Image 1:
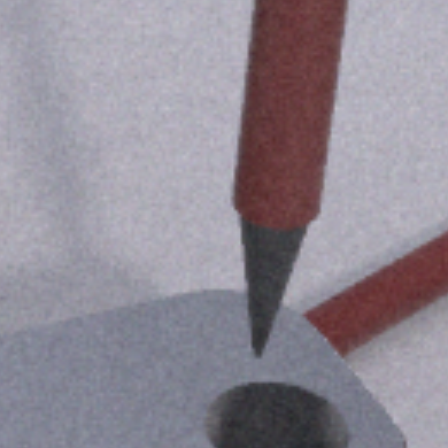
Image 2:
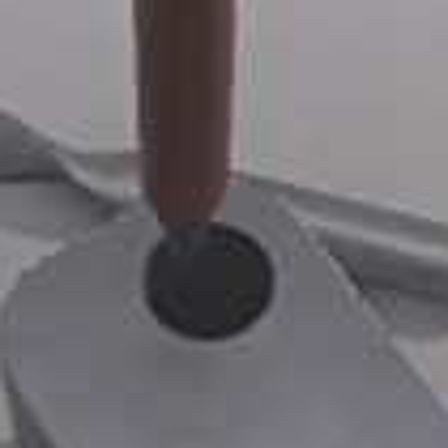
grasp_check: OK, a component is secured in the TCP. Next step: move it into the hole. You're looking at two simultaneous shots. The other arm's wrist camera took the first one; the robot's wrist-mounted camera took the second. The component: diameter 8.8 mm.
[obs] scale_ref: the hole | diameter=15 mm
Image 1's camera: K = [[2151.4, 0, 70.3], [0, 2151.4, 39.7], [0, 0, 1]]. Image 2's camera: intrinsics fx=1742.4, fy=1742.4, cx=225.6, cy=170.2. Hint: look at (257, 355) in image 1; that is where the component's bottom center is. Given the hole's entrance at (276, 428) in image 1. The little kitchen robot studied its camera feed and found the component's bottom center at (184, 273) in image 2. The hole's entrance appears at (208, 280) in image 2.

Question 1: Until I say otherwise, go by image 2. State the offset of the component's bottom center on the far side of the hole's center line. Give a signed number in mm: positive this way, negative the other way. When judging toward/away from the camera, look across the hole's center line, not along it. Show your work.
Image 2: bottom at (184, 273), hole at (208, 280)
Image 1: bottom at (257, 355), hole at (276, 428)
Let g be the gap along the axis, d the offset away from image 2's camera, and s the offset to the right in image 2
s ≈ -2.6 mm
In image 2 it looks 0.7 mm out along the axis: 0.47 g + 0.88 d + 0.01 s = 0.7
In image 1 it looks 7.0 mm out along the axis: 0.77 g - 0.64 s = 7.0
Solving: g = 6.9 mm, d = -2.9 mm
So: -2.9
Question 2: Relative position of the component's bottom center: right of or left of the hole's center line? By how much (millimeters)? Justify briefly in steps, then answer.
Bottom at (184, 273), hole at (208, 280)
Gap along the axis ≈ 6.9 mm
Pushed straight in, it lands at (184, 303)
Its miss has a component of 23.8 px left
Scale that way ≈ 9.04 px/mm
Offset = 23.8 / 9.04 = 2.6 mm
So: 2.6 mm left
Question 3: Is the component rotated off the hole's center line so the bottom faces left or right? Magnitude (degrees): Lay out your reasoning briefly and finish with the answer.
Bottom at (184, 273)
30 mm back along its center line: (184, 119)
If it were straight, that would be at (184, 119)
The difference has a component of 0.0 px left
At about 10.86 px/mm, that's 0.0 / 10.86 = 0.0 mm
Its top leans asin(0.0 / 30) = 0° that way
So: 0°
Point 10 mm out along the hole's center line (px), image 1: (286, 351)
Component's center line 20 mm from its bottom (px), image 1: (277, 193)
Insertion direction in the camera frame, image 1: [-0.05, 0.87, 0.50]
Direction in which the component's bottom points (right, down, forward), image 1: [-0.05, 0.87, 0.50]
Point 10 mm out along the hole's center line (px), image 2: (209, 236)
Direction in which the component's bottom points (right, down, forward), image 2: [-0.02, 0.52, 0.85]
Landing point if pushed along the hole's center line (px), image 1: (250, 407)
